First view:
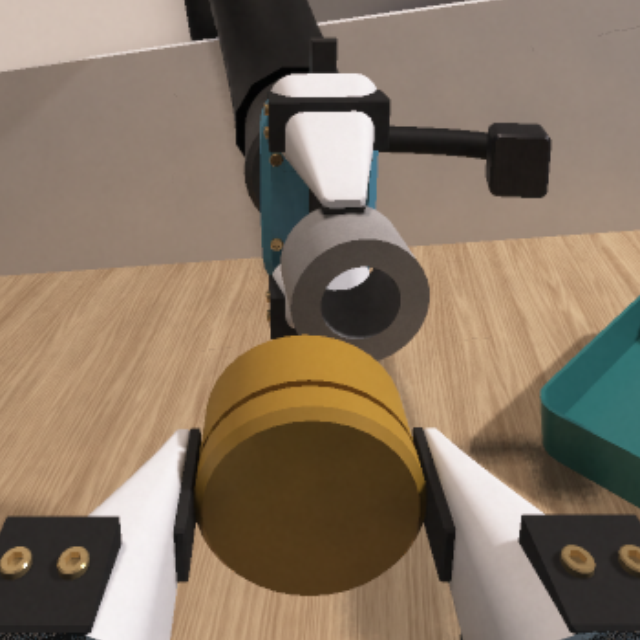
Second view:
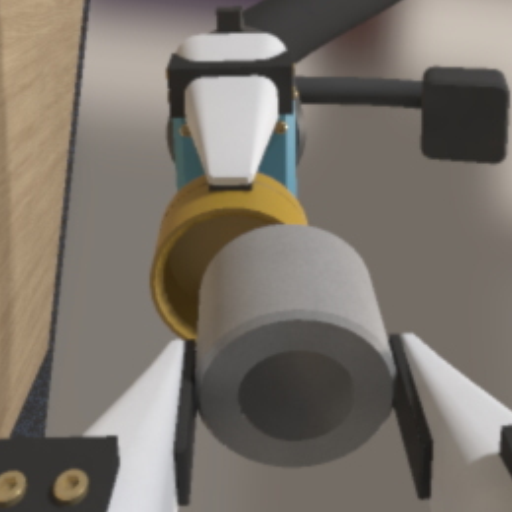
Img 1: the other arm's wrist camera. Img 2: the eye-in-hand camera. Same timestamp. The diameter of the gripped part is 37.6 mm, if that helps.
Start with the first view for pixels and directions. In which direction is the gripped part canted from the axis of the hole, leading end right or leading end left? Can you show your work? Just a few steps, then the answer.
Leading end at [361, 303]
20 mm back along its center line: [345, 267]
If it were straight, that would be at [351, 268]
The difference has a component of 6.3 px left
At about 3.39 px/mm, that's 6.3 / 3.39 = 1.9 mm
Its back end leans asin(1.9 / 20) = 5° that way, so its leading end points right
Answer: Right
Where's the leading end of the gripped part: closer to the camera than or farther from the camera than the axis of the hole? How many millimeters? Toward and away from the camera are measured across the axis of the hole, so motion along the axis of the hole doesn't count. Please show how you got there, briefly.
The first view: leading end at [361, 303], hole at [304, 421]
The second view: leading end at [285, 296], hole at [233, 283]
Let g be the gap along the axis, d the offset away from the first view's camera, and s the offset to the right in the first view
s ≈ 18.3 mm
In the first view it looks 27.4 mm out along the axis: 0.65 g - 0.76 d + 0.07 s = 27.4
In the second view it looks 11.5 mm across the axis (right is positive): -0.99 d + 0.11 s = 11.5
Solving: g = 29.0 mm, d = -9.6 mm
Answer: 9.6 mm closer
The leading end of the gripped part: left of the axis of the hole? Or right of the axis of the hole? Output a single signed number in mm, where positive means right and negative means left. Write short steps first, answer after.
Leading end at [361, 303], hole at [304, 421]
Gap along the axis ≈ 29.1 mm
Pushed straight in, it lands at [379, 373]
Its miss has a component of 82.2 px right
Scale that way ≈ 4.49 px/mm
Offset = 82.2 / 4.49 = 18.3 mm
Answer: 18.3
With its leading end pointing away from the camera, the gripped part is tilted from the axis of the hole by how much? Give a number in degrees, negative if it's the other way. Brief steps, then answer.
Leading end at [361, 303]
20 mm back along its center line: [345, 267]
If it were straight, that would be at [351, 268]
The difference has a component of 1.7 px closer to the camera
At about 3.06 px/mm, that's 1.7 / 3.06 = 0.6 mm
Its back end leans asin(0.6 / 20) = 2° that way, so its leading end points farther from the camera
Answer: 2
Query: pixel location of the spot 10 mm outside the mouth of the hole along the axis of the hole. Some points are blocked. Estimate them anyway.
[301, 392]
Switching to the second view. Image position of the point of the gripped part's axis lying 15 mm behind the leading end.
[291, 351]
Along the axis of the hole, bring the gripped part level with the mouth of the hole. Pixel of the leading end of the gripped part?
[278, 226]
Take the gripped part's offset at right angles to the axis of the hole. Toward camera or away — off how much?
16.5 mm toward the camera.
